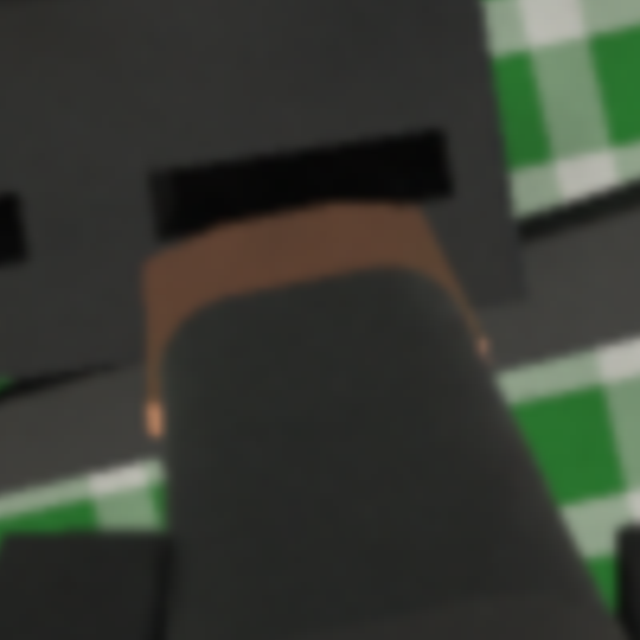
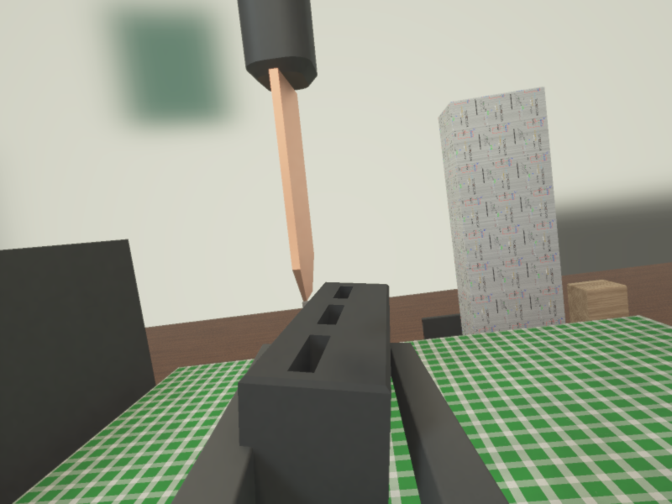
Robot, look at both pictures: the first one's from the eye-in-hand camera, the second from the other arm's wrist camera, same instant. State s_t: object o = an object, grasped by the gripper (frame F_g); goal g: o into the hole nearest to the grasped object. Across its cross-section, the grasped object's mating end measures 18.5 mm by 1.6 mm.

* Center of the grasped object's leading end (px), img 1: [278, 222]
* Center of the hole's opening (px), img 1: [300, 185]
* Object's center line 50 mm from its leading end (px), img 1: [325, 412]
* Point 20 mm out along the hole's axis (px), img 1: [297, 215]
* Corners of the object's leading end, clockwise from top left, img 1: [219, 228], [334, 204], [336, 216], [221, 239]
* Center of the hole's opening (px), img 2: [311, 351]
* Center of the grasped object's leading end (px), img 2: [308, 296]
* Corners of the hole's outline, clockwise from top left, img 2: [309, 334], [330, 335], [314, 372], [287, 371]
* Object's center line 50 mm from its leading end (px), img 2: [281, 57]
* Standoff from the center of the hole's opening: 12.1 mm
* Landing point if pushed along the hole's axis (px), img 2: [308, 348]
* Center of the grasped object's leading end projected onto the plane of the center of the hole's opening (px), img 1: [281, 203]
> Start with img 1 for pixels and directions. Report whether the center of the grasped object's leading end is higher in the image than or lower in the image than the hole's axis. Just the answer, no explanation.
Lower
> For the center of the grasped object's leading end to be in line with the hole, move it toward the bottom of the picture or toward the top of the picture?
Up
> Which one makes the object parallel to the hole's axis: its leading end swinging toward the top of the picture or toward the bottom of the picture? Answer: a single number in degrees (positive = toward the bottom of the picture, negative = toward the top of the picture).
5
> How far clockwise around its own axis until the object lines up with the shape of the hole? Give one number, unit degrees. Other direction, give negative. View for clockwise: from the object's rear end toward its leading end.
2
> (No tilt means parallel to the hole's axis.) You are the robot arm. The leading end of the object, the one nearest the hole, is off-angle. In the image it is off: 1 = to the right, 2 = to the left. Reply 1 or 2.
2
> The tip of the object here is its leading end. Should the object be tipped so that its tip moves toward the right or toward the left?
Its tip should move toward the right.
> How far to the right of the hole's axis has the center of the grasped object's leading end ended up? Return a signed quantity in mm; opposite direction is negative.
-1.5
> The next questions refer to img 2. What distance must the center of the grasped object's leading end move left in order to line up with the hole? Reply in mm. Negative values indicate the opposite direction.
-0.8
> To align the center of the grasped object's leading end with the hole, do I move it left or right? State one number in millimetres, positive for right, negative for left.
0.8
